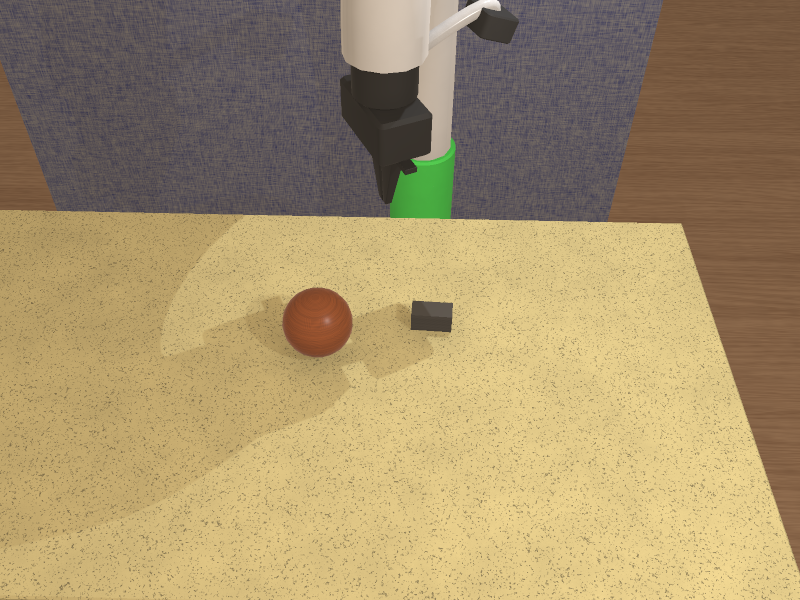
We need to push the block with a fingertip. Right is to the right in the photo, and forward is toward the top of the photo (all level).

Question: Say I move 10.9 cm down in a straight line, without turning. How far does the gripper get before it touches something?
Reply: All the way
